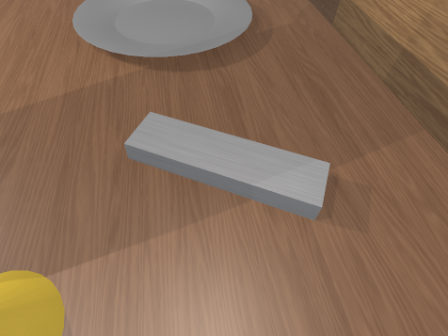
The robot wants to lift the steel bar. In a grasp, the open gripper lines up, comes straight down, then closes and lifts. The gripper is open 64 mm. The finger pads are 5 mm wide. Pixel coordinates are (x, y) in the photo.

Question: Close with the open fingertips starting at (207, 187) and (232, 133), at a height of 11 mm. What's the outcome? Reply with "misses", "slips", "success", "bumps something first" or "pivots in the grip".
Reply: success
